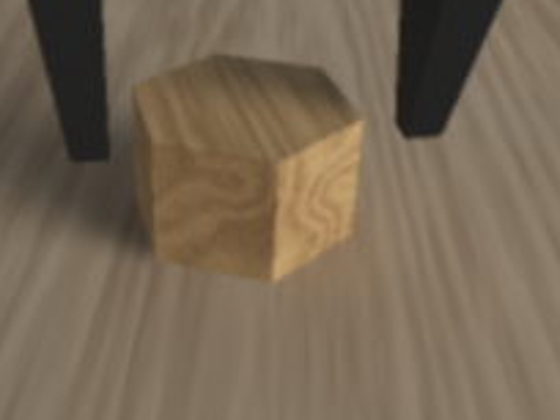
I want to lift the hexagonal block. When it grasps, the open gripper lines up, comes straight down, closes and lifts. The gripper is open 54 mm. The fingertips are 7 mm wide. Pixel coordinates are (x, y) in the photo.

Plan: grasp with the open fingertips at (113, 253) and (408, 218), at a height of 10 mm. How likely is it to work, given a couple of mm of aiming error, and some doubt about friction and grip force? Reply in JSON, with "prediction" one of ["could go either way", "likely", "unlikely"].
{"prediction": "unlikely"}
